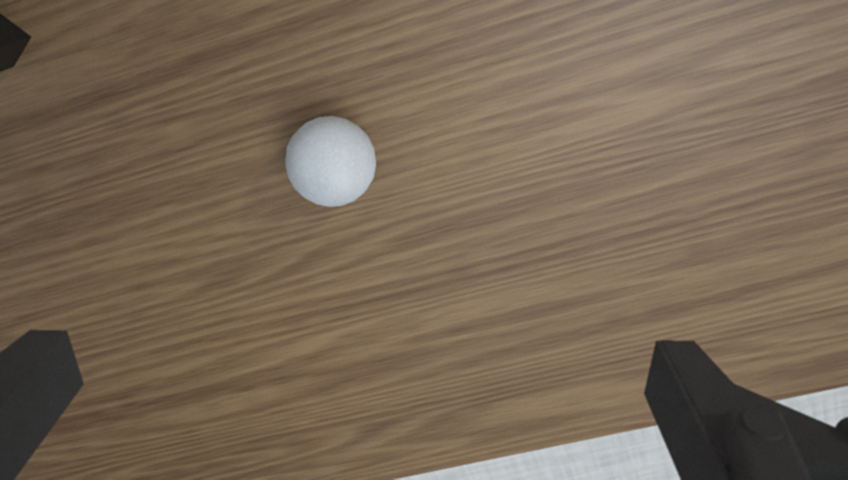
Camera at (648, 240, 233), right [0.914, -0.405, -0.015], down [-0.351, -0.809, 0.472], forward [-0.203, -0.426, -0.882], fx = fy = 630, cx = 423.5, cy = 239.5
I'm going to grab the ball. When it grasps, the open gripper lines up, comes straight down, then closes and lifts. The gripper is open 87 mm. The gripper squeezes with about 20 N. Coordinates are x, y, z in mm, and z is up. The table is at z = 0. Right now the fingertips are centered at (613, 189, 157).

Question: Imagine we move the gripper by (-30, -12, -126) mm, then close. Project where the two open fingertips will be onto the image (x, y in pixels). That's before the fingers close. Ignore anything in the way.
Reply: (211, 178) and (462, 182)

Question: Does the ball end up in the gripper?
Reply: No

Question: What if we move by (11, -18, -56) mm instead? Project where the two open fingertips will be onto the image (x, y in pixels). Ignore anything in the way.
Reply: (280, 249) and (644, 255)

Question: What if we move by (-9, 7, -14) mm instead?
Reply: (48, 291) and (560, 299)
